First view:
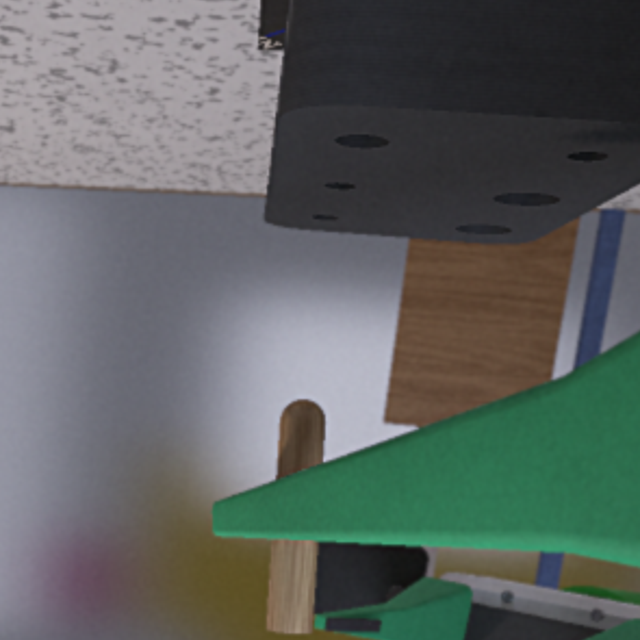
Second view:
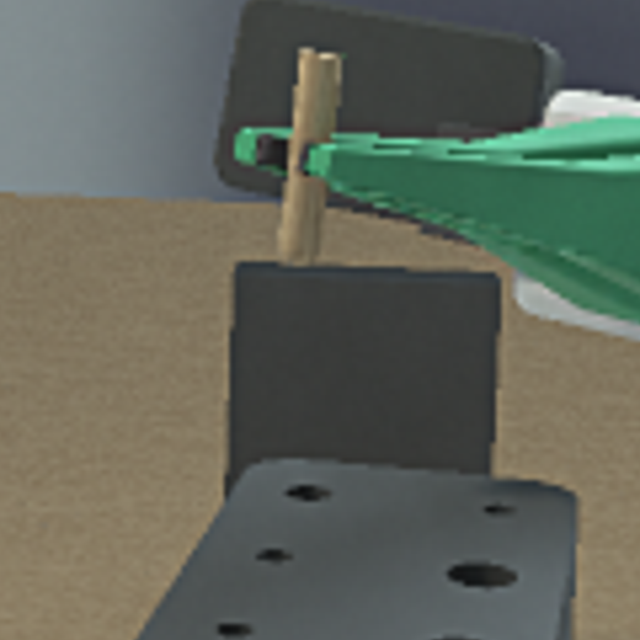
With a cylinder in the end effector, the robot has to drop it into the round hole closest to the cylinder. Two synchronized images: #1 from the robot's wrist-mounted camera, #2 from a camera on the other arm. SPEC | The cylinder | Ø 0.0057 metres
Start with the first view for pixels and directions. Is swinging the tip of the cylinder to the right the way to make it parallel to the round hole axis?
Yes
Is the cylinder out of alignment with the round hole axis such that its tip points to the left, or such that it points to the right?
Left
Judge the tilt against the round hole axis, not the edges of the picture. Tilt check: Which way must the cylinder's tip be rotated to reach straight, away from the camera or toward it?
The tip must be rotated 5° toward the camera.
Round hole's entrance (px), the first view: x=361, y=141
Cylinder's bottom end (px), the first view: x=304, y=399
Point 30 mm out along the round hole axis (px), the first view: x=327, y=394
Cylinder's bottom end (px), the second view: x=298, y=266
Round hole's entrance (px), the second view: x=308, y=493
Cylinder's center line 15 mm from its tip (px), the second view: x=310, y=156
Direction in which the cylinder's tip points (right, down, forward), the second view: [-0.11, 0.99, 0.01]
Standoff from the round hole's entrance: 31 mm
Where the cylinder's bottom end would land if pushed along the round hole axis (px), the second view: x=289, y=487
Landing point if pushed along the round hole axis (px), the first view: x=338, y=136
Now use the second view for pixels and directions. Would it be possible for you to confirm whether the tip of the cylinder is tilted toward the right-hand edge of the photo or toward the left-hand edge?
It is tilted toward the left-hand edge.
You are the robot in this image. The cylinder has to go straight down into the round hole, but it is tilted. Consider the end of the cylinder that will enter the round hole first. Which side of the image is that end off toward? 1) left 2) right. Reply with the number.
1
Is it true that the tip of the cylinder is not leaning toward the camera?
No
